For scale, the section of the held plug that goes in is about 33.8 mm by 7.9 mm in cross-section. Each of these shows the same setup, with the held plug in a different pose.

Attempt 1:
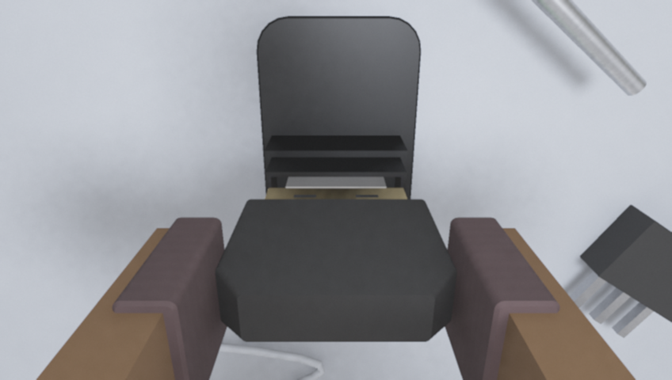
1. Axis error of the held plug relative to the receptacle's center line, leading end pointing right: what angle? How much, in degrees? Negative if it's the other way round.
0

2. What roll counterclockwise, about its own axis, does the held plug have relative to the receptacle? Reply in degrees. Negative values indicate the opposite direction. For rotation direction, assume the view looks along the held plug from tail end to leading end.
0

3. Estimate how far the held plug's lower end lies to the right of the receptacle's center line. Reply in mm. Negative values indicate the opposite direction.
0.0

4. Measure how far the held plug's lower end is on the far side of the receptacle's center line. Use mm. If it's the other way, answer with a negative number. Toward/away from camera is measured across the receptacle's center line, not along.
0.0

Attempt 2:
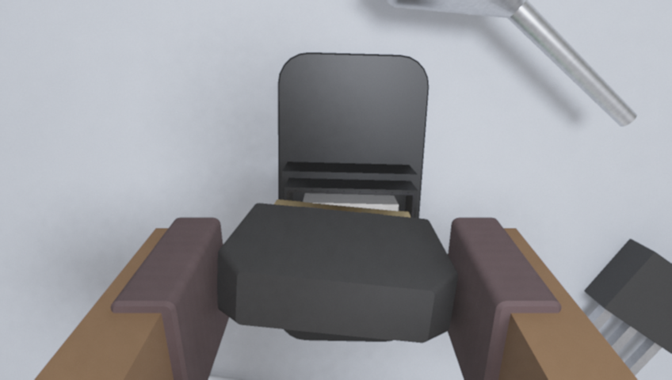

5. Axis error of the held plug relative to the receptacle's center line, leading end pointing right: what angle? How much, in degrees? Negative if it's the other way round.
2

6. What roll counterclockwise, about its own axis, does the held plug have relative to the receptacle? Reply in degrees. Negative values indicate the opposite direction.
-4

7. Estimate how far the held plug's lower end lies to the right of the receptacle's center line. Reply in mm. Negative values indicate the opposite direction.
-2.8

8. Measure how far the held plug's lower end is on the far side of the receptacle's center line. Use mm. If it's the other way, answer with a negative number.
-0.3

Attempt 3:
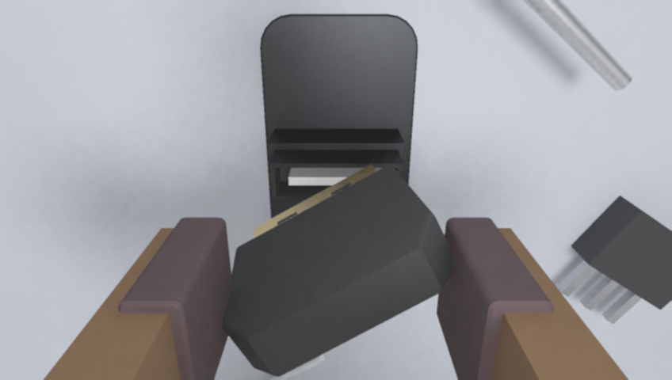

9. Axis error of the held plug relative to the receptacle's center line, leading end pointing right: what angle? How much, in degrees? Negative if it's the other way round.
-7

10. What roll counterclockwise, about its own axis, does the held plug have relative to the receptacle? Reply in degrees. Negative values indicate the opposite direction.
28

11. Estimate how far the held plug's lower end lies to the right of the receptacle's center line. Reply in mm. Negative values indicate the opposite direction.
-4.1

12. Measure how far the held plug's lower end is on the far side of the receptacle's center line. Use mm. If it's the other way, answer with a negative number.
1.8
